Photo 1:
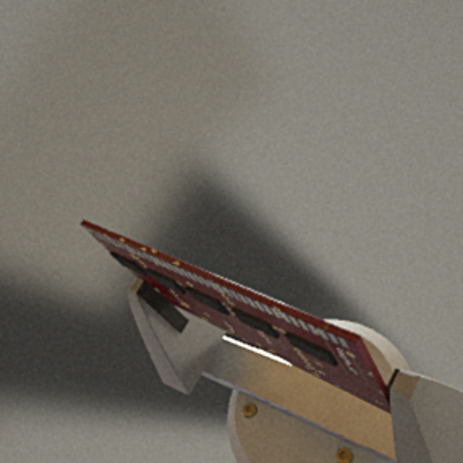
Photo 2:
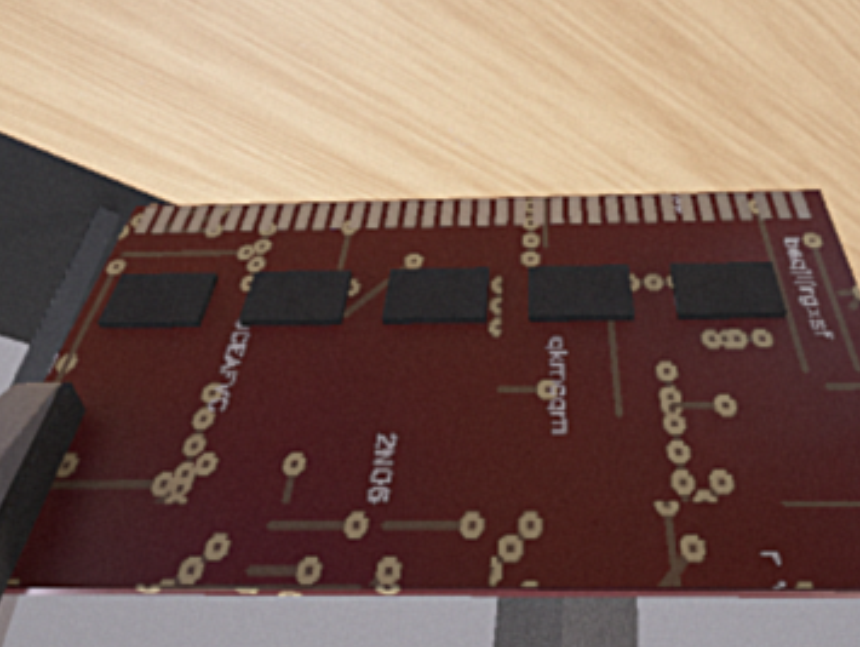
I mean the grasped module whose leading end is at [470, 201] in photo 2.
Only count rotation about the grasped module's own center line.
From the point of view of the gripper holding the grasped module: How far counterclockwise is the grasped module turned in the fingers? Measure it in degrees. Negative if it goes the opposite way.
4.2
